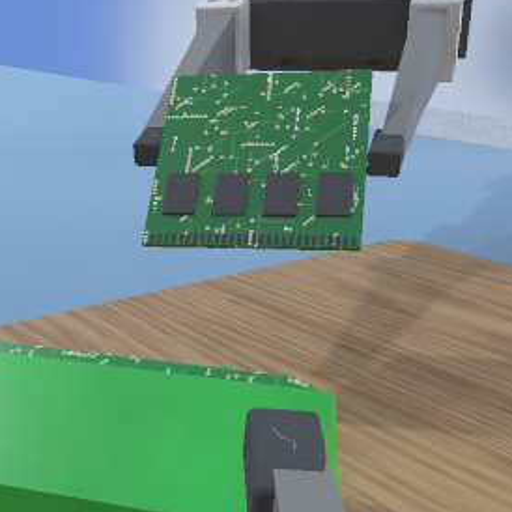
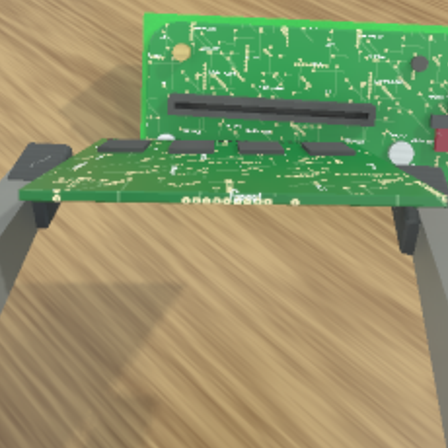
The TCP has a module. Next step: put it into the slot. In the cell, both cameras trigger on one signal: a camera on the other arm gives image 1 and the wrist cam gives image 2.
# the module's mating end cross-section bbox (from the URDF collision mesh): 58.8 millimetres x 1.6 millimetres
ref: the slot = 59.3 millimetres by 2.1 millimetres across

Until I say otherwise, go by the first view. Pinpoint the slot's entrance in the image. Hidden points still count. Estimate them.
[170, 389]
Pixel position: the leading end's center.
[247, 247]
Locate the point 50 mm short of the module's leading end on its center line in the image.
[266, 109]
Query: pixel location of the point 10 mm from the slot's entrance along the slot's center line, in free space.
[179, 356]
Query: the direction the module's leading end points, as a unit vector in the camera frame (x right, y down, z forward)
[-0.19, 0.87, -0.45]
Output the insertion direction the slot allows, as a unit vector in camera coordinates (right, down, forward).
[-0.29, 0.84, -0.47]
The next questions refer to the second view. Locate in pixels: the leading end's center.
[226, 143]
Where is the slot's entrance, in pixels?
[270, 110]
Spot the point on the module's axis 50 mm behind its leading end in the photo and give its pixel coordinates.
[230, 180]
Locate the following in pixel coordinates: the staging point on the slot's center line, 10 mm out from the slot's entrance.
[269, 114]
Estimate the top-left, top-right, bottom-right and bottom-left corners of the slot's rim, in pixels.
[176, 101], [367, 112], [366, 119], [175, 108]
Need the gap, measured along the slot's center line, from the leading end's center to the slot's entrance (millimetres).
48.5 mm
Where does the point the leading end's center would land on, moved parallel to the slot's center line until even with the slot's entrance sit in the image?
[239, 116]
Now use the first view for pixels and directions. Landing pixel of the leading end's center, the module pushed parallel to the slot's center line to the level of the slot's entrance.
[208, 399]
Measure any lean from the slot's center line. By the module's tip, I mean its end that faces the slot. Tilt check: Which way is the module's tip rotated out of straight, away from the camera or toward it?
The tip is rotated 2° away from the camera.
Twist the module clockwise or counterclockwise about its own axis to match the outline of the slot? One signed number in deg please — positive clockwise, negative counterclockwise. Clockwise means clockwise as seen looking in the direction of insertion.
2
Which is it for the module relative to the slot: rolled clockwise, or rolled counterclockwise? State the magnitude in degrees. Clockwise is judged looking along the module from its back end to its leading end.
Counterclockwise, 2°
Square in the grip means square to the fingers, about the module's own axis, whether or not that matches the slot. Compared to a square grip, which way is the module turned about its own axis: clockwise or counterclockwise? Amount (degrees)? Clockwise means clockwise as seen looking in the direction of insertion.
Counterclockwise, 2°
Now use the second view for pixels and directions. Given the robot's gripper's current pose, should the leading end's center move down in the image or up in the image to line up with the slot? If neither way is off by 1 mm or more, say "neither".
Up
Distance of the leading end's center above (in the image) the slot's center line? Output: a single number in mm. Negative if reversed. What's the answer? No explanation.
-2.1
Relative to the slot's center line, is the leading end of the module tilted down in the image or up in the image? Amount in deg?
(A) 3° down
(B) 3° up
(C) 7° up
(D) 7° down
A
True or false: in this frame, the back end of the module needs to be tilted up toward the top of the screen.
False
